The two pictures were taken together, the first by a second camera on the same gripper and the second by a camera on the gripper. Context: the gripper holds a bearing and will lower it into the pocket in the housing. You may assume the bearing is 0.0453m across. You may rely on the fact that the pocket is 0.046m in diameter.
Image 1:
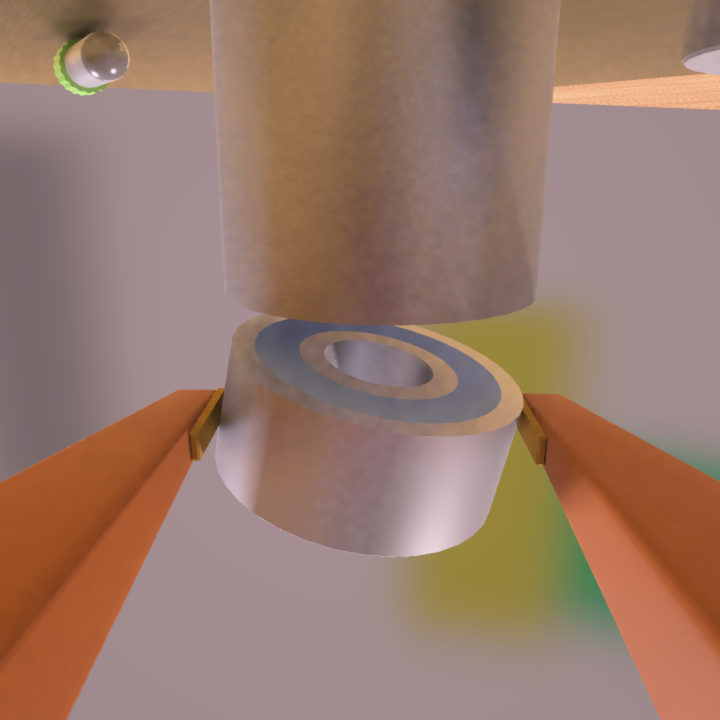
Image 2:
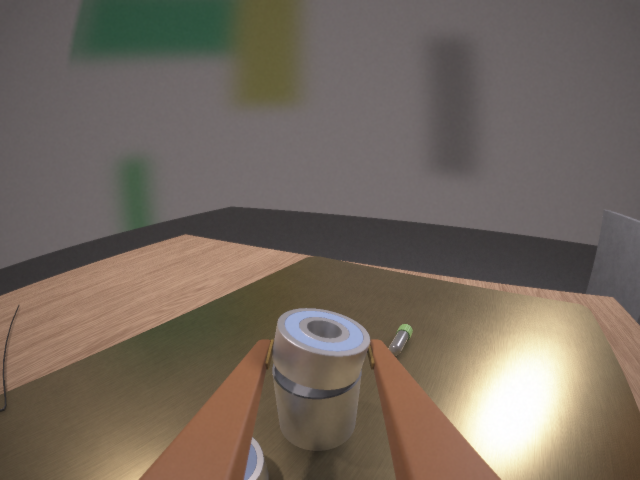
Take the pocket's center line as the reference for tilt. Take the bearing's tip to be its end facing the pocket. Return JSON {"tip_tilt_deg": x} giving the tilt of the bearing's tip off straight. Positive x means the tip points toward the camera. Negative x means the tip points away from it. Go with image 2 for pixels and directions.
{"tip_tilt_deg": 4.7}
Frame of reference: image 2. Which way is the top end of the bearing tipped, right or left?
It's tipped right.
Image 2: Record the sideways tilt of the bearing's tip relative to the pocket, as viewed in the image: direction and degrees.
Left, 11.5°
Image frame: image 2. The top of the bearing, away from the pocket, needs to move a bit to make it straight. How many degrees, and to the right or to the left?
11.5° to the left
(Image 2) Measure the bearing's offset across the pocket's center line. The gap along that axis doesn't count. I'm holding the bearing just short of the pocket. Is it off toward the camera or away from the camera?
It's off toward the camera.
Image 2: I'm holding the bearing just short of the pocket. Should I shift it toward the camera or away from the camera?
I should shift it away from the camera.
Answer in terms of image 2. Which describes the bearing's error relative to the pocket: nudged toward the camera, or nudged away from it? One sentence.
It's nudged toward the camera.
